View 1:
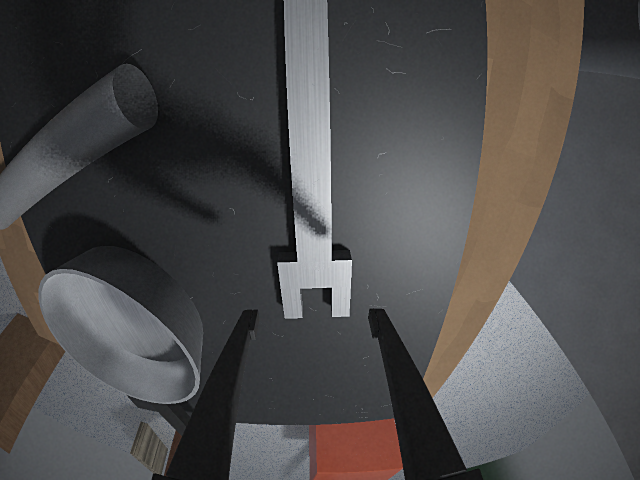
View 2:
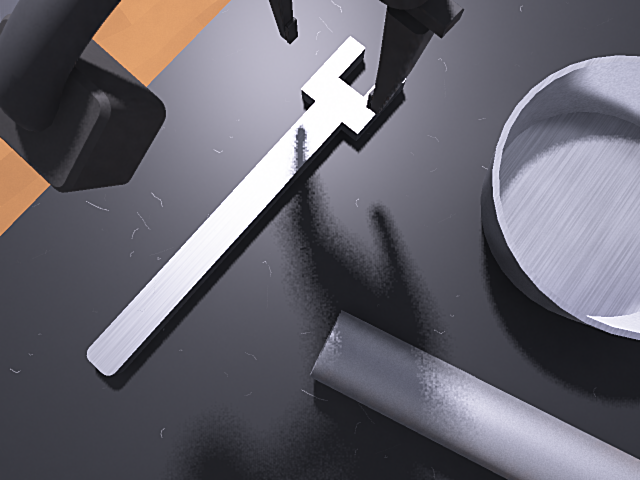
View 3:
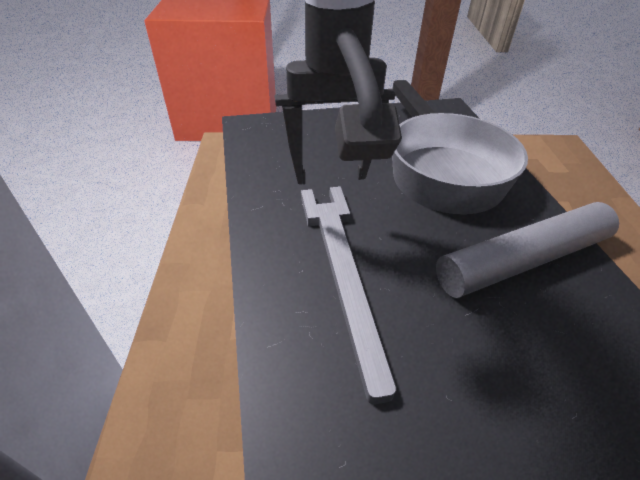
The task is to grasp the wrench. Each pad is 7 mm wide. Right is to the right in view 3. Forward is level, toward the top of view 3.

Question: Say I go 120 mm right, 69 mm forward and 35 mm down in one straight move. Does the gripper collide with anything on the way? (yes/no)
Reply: yes
